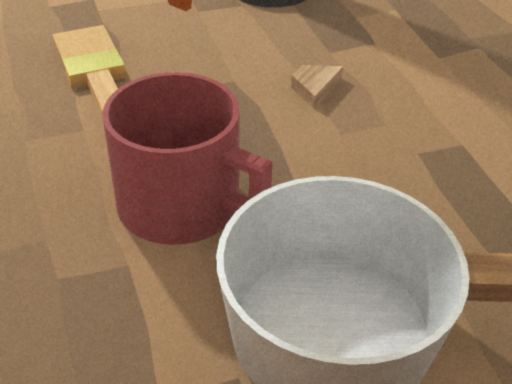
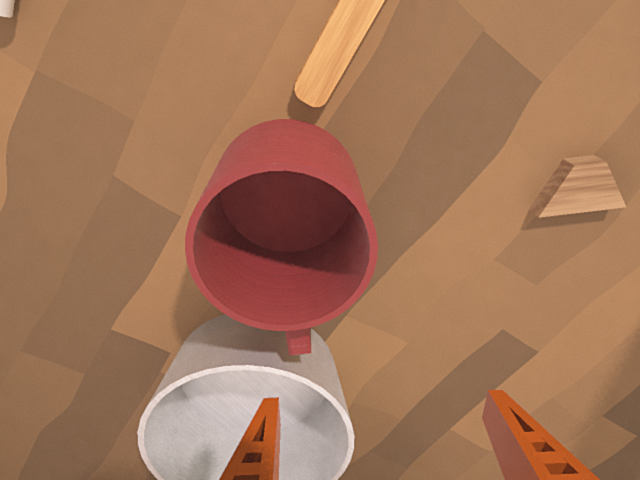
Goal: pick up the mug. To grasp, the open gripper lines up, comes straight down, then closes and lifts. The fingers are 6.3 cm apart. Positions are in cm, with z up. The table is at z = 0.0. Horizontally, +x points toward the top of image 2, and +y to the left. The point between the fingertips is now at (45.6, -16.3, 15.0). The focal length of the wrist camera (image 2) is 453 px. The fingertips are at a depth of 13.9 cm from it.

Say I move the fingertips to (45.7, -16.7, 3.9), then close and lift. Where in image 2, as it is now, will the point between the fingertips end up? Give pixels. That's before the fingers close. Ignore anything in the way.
(356, 239)

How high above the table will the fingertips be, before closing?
3.9 cm

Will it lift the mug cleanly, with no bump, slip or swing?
Yes.

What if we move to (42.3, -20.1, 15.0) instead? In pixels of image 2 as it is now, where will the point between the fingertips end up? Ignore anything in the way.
(486, 475)

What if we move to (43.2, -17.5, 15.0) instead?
(415, 460)
